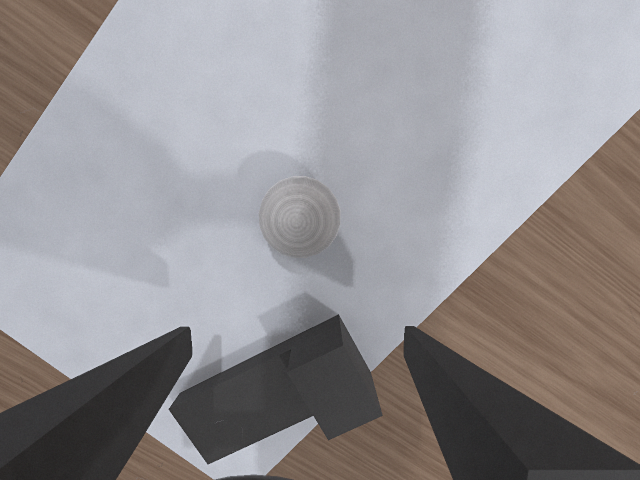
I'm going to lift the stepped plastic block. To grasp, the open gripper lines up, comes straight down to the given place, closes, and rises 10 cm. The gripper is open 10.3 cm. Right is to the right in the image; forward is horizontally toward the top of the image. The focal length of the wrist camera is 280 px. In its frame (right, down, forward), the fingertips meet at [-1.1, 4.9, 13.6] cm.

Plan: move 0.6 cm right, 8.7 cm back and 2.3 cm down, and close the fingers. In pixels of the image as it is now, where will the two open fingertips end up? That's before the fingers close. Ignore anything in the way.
[229, 450] and [395, 449]

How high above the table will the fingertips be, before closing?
2.1 cm

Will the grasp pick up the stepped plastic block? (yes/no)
no

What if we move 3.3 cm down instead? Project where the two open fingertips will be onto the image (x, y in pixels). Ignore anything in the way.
[216, 312] and [388, 311]

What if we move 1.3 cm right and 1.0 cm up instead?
[210, 352] and [439, 352]

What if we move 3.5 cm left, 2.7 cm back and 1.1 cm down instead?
[140, 376] and [331, 375]

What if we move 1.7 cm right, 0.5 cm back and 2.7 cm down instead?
[243, 324] and [419, 324]

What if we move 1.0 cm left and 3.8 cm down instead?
[204, 308] and [370, 307]
